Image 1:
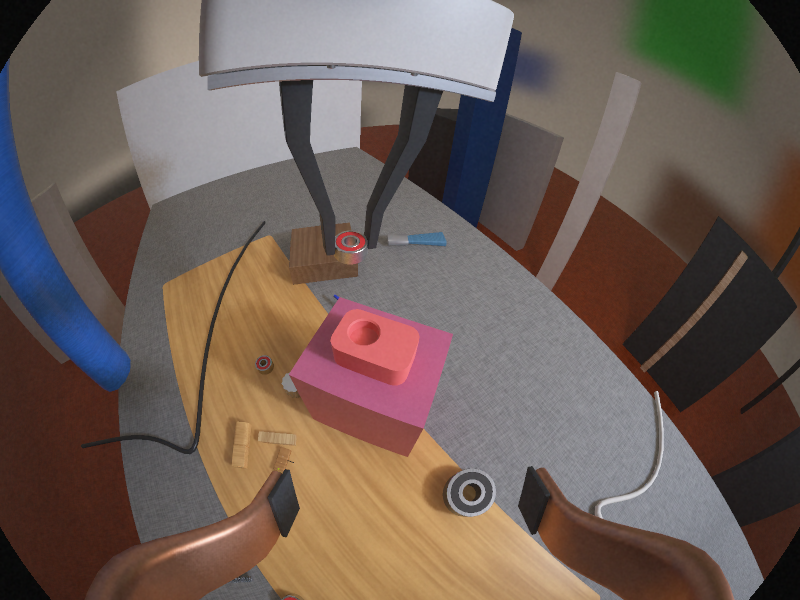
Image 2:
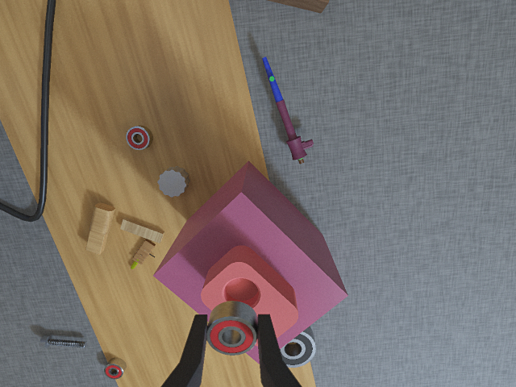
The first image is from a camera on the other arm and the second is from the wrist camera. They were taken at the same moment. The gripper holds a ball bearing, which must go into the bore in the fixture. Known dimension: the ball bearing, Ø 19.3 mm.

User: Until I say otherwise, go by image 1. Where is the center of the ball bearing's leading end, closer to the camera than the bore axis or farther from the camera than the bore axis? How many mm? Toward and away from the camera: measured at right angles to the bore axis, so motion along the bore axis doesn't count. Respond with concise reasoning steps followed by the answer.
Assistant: Image 1: leading end at (350,252), bore at (363,331)
Image 2: leading end at (233,320), bore at (241,294)
Let g be the gap along the axis, d the offset away from image 1's camera, and s the offset to the right in image 1
s ≈ -6.1 mm
In image 1 it looks 45.1 mm out along the axis: 0.59 g + 0.81 d + 0.02 s = 45.1
In image 2 it looks 9.9 mm out along the axis: 0.56 g - 0.81 d + 0.17 s = 9.9
Solving: g = 48.8 mm, d = 20.3 mm
So: farther, 20.3 mm

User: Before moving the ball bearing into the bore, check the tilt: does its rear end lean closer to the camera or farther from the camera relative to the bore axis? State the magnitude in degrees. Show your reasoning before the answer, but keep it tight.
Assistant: If it were straight, the ball bearing would be seen about 52° from end-on
It's seen about 46° from end-on
Its rear end leans 52 - 46 = 6° closer to the camera, so its leading end points farther from the camera
So: closer, 6°

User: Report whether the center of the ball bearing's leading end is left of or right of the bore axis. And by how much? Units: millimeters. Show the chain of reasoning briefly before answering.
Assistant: Leading end at (350,252), bore at (363,331)
Gap along the axis ≈ 49.1 mm
Pushed straight in, it lands at (353,308)
Its miss has a component of 9.1 px left
Scale that way ≈ 1.49 px/mm
Offset = 9.1 / 1.49 = 6.1 mm
So: left, 6.1 mm
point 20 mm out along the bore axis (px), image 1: (363,311)
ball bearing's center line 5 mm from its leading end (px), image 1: (350,245)
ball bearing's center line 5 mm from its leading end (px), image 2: (232,329)
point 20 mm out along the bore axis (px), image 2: (238,317)
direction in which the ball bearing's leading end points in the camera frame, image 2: [0.00, -0.38, 0.92]
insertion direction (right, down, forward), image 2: [0.00, -0.29, 0.96]
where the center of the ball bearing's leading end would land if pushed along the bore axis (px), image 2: (241,260)
